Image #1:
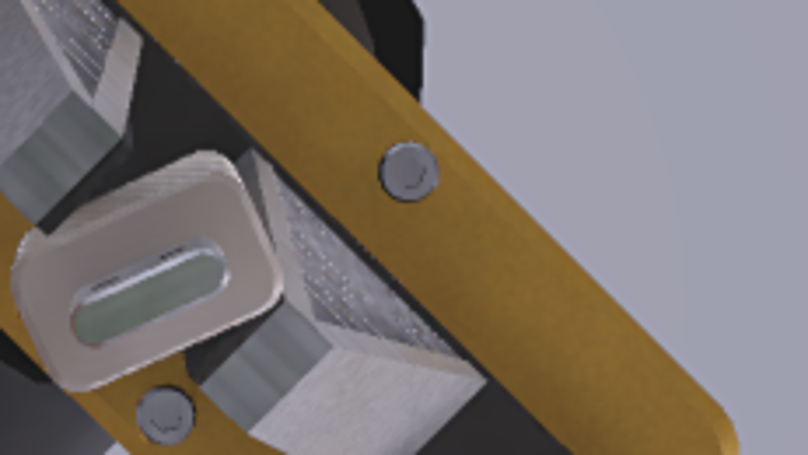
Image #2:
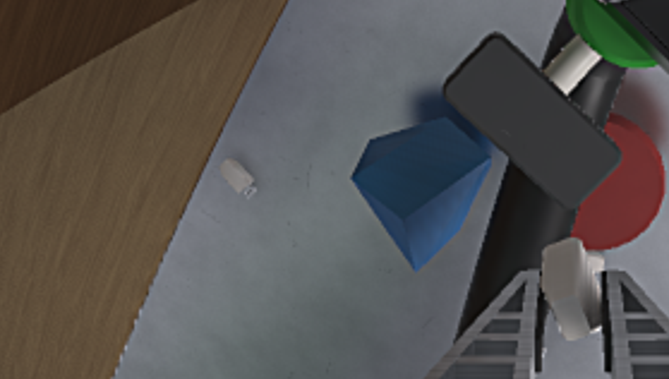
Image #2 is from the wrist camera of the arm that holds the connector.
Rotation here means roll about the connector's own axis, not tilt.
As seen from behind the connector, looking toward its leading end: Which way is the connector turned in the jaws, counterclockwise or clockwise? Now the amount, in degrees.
counterclockwise, 21°

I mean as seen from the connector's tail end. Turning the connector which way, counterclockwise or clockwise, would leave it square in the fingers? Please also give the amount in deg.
clockwise, 21°
